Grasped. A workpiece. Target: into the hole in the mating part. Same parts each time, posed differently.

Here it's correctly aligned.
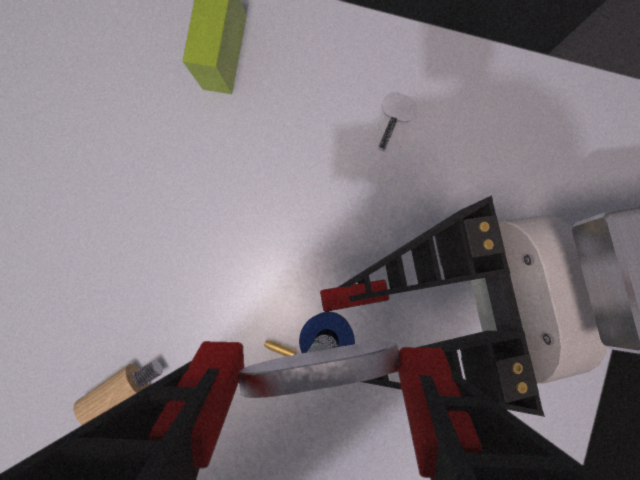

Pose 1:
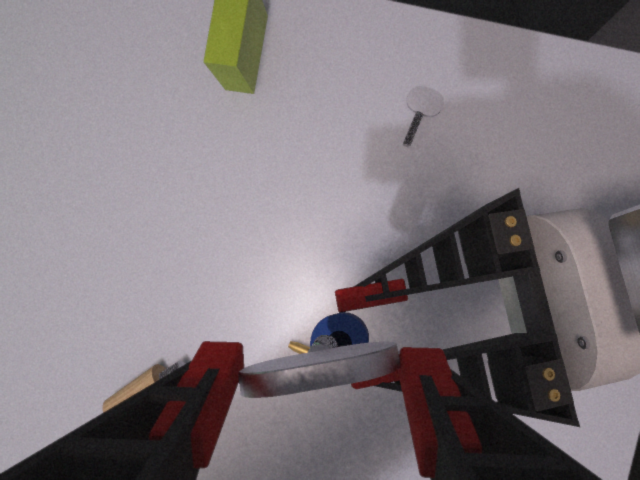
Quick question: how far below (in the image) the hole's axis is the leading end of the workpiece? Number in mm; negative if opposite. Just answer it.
-0.1
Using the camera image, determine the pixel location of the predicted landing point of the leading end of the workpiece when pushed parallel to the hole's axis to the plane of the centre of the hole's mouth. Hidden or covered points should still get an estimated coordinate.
(329, 343)

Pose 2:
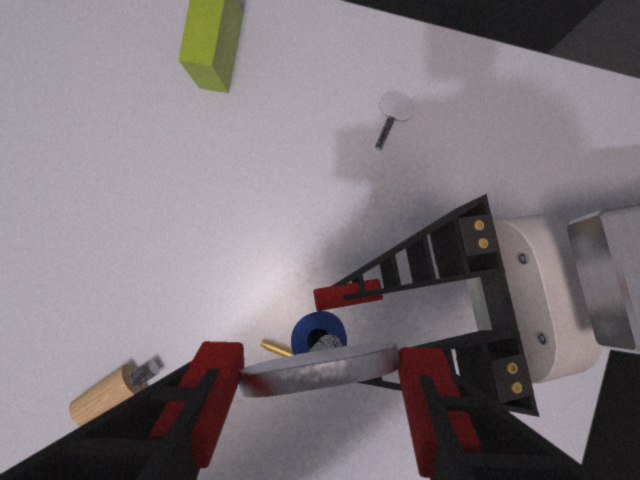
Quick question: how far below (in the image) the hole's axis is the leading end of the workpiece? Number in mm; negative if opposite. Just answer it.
0.2
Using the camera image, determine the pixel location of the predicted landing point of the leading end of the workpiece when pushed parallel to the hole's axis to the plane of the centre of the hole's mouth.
(330, 341)

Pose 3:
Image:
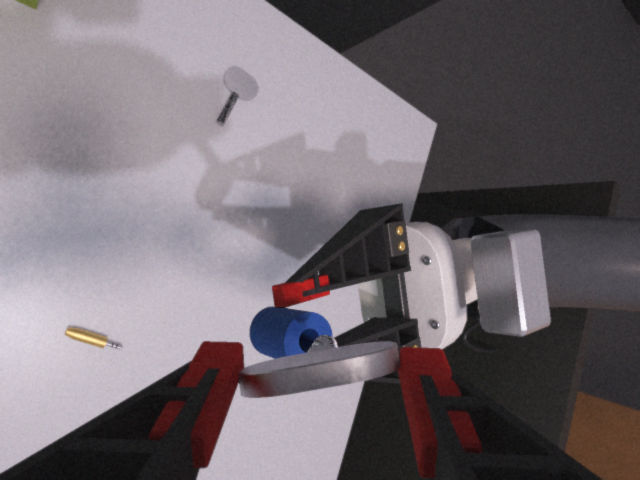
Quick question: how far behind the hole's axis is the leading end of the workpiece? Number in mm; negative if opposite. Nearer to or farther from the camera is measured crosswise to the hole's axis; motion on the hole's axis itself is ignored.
-6.6
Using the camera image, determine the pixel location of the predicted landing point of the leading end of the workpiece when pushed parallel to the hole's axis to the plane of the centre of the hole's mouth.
(293, 338)

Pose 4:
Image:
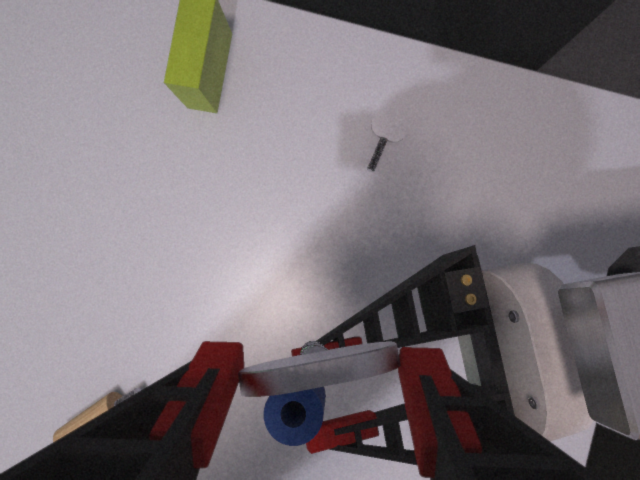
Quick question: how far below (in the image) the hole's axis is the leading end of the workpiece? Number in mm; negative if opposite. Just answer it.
-22.1
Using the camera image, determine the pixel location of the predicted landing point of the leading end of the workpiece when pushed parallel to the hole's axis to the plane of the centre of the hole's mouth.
(315, 348)

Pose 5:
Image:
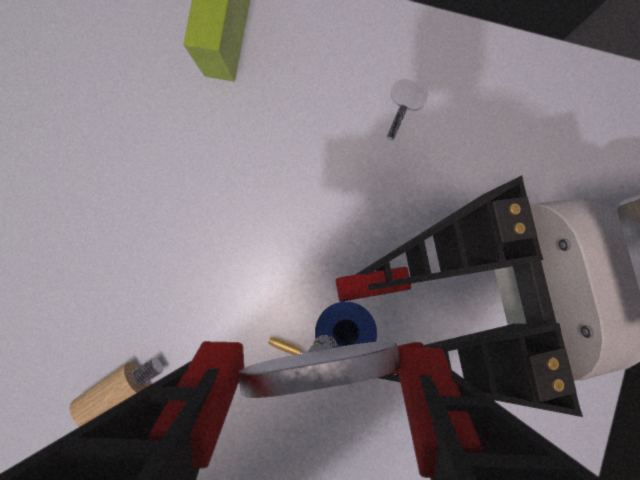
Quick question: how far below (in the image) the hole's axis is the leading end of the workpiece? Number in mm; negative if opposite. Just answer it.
4.1
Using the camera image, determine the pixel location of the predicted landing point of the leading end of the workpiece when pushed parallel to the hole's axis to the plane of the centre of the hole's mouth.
(325, 345)

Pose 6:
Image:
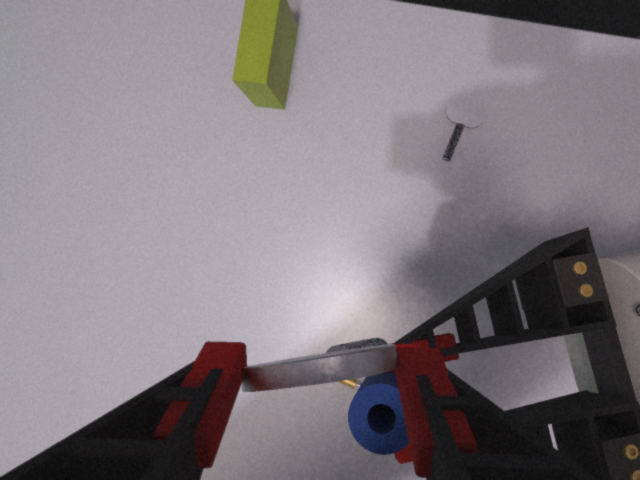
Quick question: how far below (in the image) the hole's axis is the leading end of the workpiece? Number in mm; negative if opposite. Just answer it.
-20.4
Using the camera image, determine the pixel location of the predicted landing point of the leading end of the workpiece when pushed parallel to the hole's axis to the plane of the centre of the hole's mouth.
(378, 350)
